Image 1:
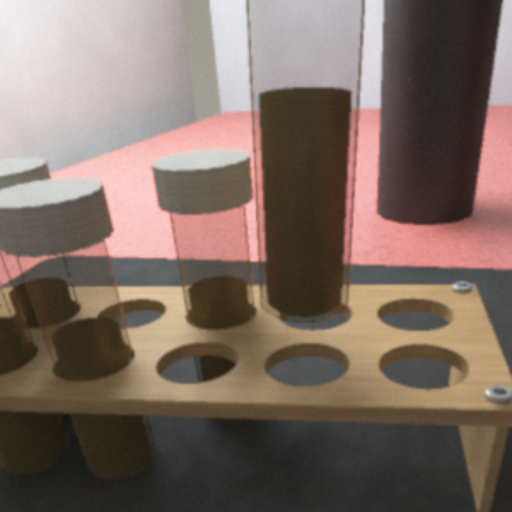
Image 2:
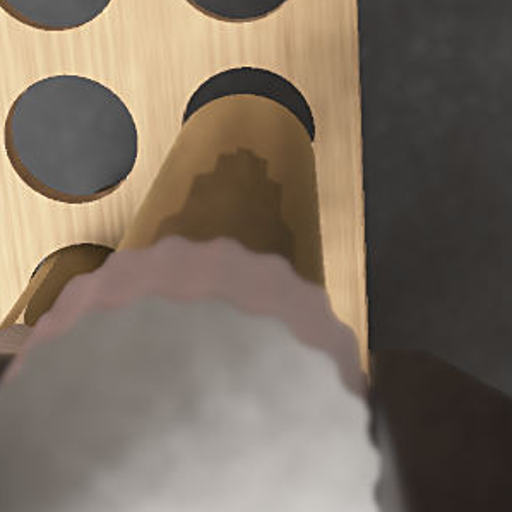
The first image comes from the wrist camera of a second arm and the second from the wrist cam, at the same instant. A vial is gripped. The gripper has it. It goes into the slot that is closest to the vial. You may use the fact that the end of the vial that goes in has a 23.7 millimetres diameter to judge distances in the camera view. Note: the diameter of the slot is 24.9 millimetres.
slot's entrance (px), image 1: (306,363)
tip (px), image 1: (304,304)
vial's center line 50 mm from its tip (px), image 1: (305,91)
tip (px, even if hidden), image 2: (244,163)
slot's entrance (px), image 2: (248,132)
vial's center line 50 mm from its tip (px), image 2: (221,276)
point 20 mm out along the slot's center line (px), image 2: (240,165)
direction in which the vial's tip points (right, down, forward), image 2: [-0.02, -0.23, 0.97]
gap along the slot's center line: 0.0189 m
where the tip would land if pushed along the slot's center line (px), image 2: (251,132)
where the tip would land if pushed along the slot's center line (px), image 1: (306,364)
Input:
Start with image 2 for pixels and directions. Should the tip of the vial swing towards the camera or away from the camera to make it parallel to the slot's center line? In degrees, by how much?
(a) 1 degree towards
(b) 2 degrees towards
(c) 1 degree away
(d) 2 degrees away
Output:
b
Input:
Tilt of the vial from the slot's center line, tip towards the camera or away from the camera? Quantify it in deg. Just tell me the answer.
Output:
away, 2 degrees
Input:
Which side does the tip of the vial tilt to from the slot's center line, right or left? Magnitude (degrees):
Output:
left, 1 degree
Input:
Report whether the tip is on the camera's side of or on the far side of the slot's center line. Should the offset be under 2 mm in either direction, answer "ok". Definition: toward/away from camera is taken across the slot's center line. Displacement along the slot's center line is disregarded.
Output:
ok
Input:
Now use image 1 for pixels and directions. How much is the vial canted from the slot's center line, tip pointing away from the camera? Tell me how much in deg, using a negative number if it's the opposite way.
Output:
1
